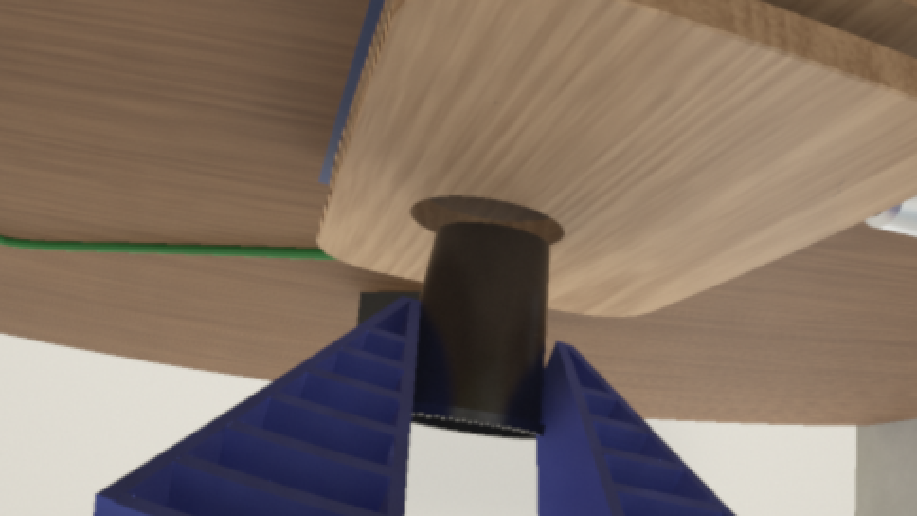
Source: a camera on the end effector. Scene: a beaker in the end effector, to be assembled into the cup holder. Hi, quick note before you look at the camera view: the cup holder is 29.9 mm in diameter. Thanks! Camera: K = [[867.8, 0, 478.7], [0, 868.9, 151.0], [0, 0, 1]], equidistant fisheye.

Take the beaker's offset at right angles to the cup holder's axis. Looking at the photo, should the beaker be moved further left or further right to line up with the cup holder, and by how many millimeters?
Further left, 2 mm
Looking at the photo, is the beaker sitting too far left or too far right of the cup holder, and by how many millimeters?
Too far right, 2 mm
